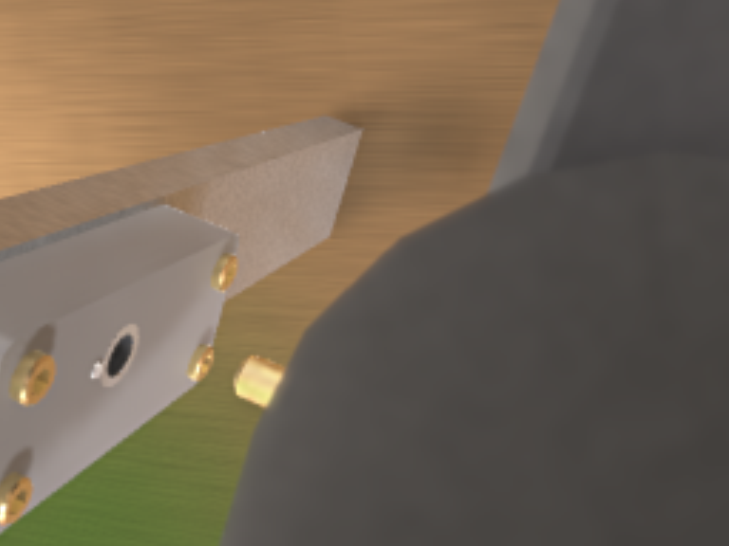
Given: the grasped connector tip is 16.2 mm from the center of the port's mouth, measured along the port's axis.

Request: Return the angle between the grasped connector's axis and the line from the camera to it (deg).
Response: 74 deg
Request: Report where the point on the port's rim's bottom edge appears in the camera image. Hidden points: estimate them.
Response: (110, 377)
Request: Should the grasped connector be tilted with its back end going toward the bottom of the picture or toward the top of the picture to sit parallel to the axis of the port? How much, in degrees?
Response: 0 deg
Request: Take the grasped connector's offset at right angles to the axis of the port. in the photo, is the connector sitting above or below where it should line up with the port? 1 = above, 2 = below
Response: 1
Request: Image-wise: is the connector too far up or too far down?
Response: Too far up
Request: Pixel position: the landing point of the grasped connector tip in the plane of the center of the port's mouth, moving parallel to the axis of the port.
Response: (128, 323)
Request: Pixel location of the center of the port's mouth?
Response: (120, 355)
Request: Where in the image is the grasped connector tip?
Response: (240, 372)
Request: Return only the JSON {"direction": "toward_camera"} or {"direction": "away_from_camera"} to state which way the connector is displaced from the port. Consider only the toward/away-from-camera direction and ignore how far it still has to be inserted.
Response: {"direction": "toward_camera"}
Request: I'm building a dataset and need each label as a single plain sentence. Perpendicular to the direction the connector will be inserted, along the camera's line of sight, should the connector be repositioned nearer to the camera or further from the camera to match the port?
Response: It should be repositioned further from the camera.
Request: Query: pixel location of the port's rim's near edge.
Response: (111, 352)
